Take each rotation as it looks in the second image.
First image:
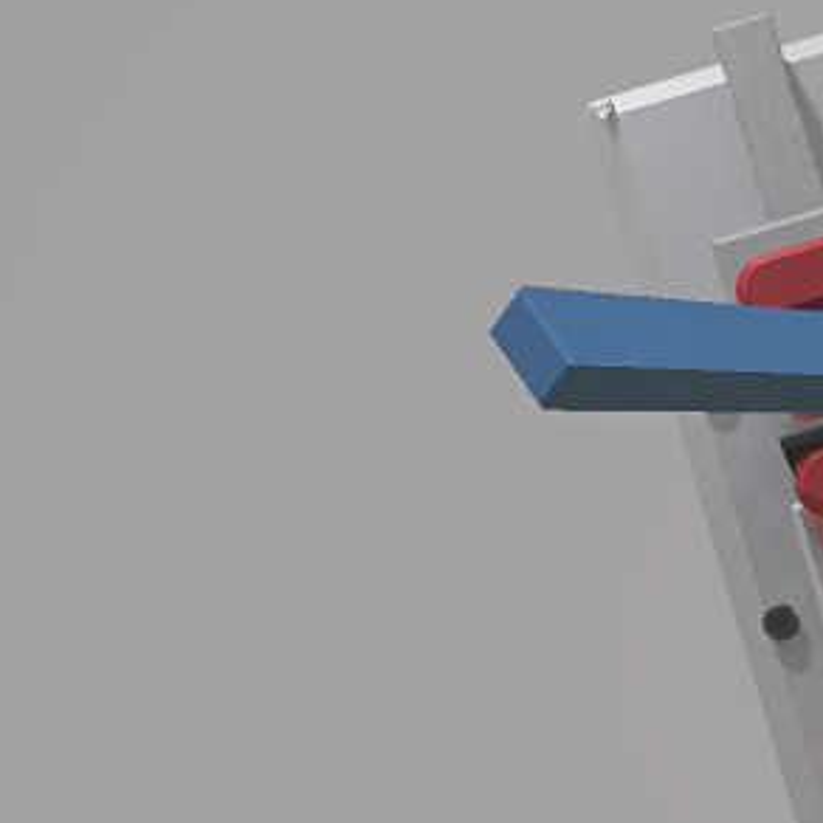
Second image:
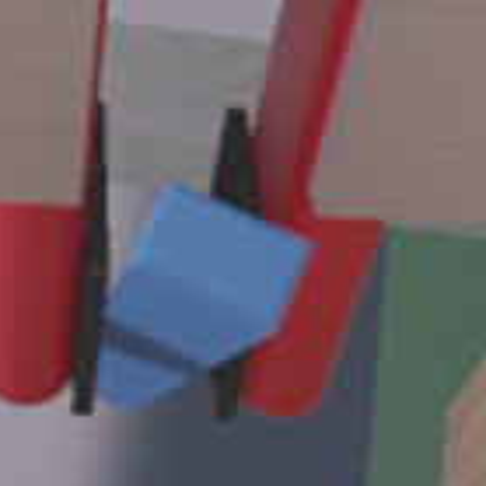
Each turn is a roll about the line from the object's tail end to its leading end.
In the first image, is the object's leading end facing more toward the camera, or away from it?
Toward
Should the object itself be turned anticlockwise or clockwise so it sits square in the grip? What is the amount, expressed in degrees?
Anticlockwise, 22 degrees
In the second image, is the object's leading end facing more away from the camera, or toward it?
Away
